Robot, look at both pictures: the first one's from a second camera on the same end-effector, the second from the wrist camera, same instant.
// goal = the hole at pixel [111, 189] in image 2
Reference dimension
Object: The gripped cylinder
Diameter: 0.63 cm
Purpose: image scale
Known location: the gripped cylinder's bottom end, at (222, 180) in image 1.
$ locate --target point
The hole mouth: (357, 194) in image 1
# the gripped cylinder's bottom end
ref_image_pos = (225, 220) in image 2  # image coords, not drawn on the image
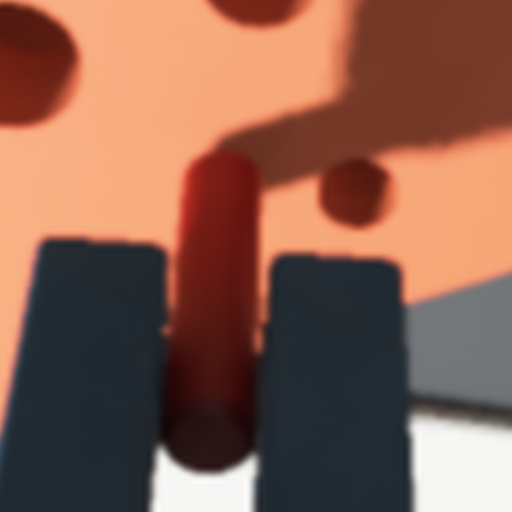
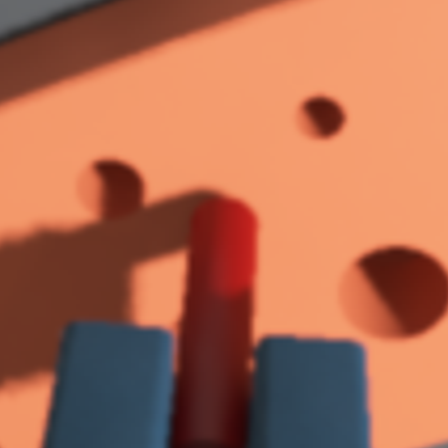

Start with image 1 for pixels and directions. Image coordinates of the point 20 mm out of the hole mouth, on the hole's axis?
(364, 343)
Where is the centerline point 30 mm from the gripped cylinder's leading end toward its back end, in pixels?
(209, 407)
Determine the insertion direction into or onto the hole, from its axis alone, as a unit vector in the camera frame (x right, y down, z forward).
[0.02, -0.61, 0.79]
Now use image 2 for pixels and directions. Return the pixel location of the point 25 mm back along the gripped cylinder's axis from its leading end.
(211, 398)
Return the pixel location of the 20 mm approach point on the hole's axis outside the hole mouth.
(87, 316)
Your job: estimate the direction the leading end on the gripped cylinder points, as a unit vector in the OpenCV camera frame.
[0.03, -0.68, 0.73]
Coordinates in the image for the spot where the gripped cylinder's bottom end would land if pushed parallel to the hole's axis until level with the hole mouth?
(225, 210)
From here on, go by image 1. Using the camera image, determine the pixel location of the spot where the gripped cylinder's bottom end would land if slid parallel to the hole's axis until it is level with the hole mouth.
(223, 169)
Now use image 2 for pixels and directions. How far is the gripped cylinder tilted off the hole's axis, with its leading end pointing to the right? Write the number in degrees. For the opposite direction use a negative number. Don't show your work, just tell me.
0
